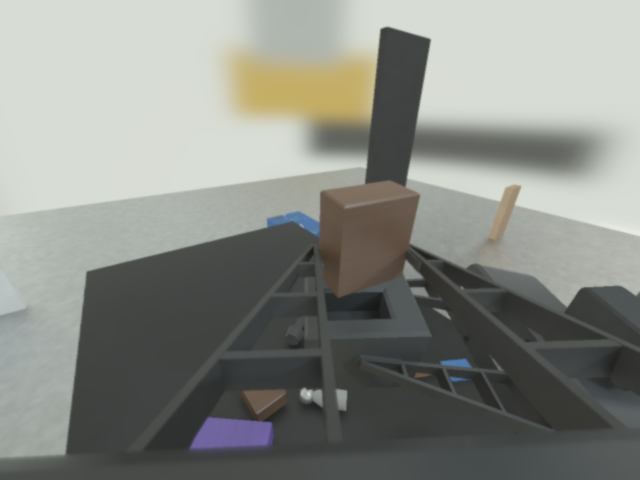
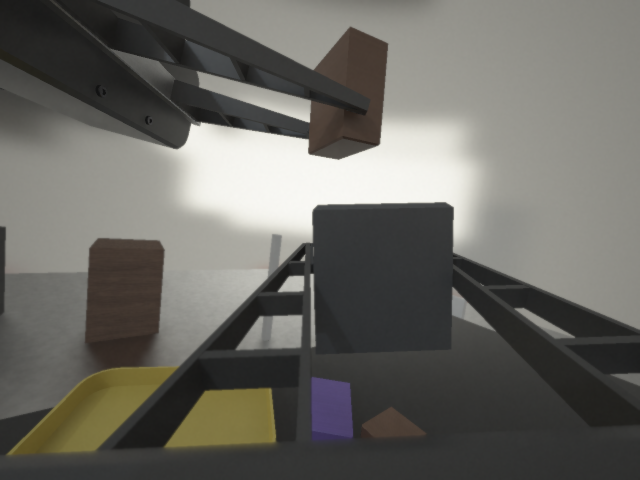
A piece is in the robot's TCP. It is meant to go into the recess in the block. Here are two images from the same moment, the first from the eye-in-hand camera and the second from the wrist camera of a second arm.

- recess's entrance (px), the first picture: (355, 303)
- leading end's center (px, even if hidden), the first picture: (360, 276)
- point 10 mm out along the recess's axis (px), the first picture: (357, 291)
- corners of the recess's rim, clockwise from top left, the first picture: (322, 290), (383, 289), (392, 316), (324, 318)
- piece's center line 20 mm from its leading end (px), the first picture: (363, 244)
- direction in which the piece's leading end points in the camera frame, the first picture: [-0.02, 0.87, 0.50]
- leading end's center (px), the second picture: (340, 150)
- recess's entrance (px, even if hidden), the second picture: (356, 207)
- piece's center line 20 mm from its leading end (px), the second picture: (343, 112)
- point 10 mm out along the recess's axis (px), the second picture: (356, 189)
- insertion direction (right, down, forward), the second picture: [0.02, 1.00, 0.08]
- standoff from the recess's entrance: 30.4 mm
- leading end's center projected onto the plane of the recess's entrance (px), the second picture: (341, 208)
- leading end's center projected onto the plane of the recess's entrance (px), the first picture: (354, 313)

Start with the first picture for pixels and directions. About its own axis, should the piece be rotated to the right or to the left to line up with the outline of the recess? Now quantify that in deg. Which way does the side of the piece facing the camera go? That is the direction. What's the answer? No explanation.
left, 24°

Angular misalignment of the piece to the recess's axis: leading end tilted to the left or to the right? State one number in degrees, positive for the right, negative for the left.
1

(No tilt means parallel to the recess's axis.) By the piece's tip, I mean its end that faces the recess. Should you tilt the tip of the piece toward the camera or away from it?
away

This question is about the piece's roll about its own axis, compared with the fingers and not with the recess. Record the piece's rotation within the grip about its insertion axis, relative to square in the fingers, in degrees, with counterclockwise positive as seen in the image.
+24°

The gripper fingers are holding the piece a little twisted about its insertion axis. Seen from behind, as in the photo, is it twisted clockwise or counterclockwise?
Counterclockwise

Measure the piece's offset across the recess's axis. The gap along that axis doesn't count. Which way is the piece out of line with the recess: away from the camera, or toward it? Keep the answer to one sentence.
It is out of line toward the camera.
